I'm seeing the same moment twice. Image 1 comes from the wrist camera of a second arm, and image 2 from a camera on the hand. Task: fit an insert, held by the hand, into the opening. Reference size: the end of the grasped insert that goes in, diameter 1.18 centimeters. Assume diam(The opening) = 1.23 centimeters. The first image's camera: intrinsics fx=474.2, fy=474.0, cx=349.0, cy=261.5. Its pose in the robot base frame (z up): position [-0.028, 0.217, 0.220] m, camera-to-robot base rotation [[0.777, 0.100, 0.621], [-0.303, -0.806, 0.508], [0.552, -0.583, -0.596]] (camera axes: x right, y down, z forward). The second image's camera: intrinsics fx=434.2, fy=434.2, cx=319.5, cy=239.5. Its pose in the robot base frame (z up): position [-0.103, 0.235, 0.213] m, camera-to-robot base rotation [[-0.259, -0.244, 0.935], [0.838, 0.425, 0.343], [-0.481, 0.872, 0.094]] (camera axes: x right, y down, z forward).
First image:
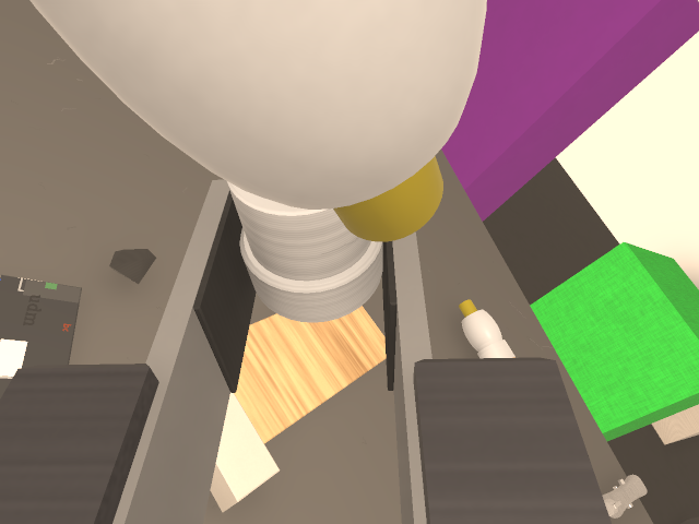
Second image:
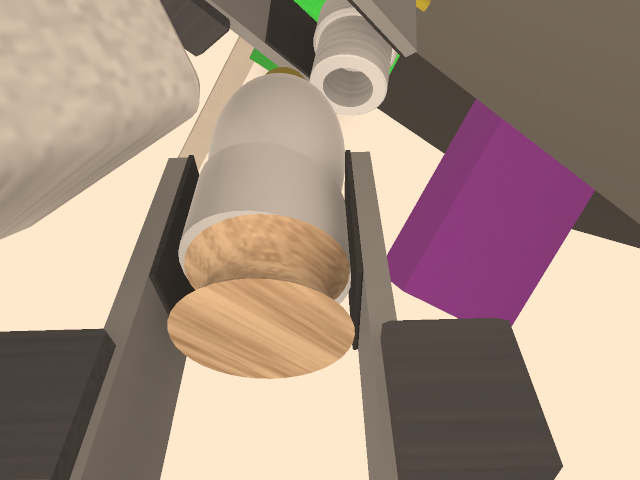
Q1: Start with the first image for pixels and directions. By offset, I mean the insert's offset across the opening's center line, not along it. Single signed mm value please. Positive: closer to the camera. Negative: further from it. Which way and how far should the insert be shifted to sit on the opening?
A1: -11.0
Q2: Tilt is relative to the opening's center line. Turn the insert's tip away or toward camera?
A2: toward
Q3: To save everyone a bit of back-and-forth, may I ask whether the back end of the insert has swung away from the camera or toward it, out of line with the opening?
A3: Toward
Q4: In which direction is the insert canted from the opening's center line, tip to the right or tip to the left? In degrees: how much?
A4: right, 18.7°
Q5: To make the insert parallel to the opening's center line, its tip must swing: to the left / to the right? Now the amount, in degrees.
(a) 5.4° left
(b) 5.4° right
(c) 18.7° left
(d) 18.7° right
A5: c
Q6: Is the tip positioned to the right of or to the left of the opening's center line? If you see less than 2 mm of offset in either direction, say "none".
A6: right
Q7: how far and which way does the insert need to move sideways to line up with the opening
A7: 10.5 mm left
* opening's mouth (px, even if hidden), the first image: (298, 158)
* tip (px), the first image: (390, 198)
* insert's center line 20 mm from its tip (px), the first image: (314, 44)
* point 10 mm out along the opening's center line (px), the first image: (286, 89)
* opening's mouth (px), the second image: (347, 88)
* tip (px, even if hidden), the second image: (284, 89)
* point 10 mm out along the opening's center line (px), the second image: (342, 119)
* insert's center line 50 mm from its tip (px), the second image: (271, 236)
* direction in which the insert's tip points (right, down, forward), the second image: [-0.01, -0.72, 0.69]
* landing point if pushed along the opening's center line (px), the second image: (286, 81)
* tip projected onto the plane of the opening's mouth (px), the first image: (390, 215)
